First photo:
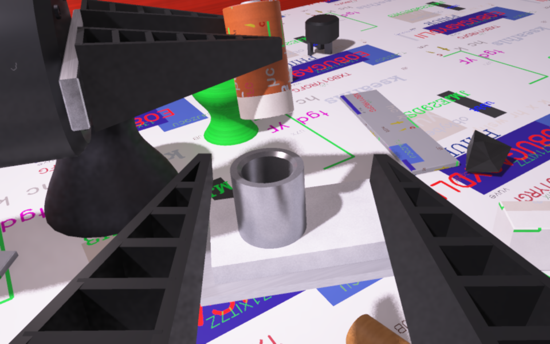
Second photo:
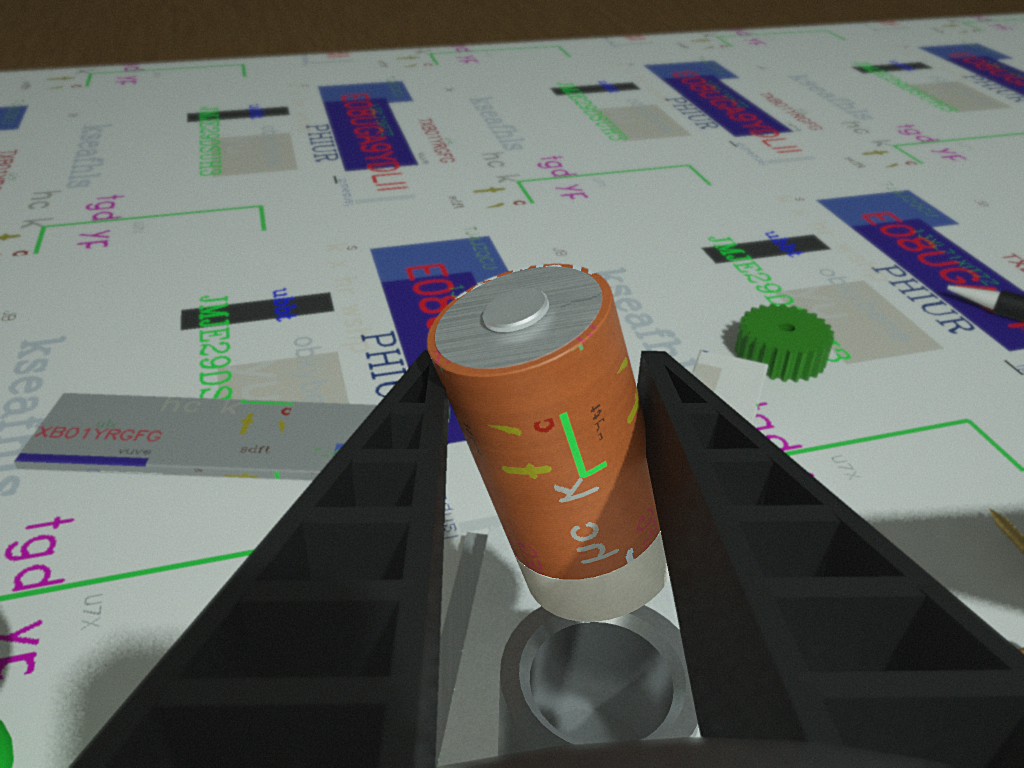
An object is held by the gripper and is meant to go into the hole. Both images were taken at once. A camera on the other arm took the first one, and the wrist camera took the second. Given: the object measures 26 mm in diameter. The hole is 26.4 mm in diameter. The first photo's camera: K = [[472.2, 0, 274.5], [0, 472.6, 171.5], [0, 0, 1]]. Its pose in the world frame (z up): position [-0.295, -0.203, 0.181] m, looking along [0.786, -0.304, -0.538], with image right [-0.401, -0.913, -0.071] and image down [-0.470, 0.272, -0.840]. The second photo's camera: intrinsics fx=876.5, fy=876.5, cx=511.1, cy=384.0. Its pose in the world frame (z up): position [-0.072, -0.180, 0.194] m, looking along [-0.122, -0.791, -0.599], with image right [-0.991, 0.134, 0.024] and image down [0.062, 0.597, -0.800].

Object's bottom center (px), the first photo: (267, 114)
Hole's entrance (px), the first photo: (266, 166)
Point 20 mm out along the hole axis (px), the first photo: (263, 131)
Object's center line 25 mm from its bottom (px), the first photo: (259, 61)
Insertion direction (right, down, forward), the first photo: [0.07, 0.84, 0.54]
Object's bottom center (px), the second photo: (600, 558)
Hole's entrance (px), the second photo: (602, 673)
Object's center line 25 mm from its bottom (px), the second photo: (563, 449)
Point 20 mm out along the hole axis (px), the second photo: (612, 602)
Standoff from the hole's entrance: 27 mm
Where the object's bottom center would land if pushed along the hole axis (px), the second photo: (587, 658)
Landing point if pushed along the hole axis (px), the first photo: (271, 162)

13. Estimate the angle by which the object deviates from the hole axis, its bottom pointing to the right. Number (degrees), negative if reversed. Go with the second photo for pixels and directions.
17

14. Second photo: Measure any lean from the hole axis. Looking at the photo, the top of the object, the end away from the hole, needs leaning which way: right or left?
right

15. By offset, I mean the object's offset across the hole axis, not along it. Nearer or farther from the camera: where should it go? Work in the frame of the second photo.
nearer

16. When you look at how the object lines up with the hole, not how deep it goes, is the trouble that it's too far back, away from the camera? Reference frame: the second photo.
Yes

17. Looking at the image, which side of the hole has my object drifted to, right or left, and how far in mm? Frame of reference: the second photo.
Left, 3 mm

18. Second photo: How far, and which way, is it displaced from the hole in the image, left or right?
3 mm left
